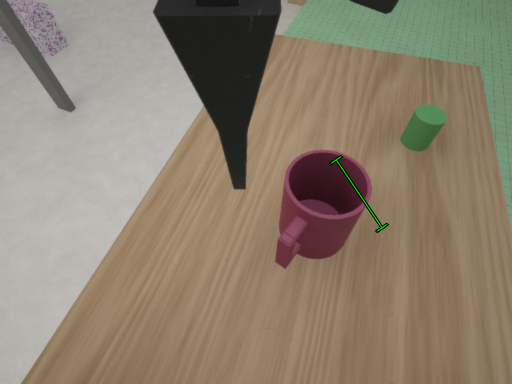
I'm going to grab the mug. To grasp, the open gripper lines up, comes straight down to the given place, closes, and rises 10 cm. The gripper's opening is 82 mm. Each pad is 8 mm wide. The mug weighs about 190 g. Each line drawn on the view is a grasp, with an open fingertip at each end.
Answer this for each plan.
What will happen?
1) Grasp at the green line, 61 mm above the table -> It slips out as the fingers close.
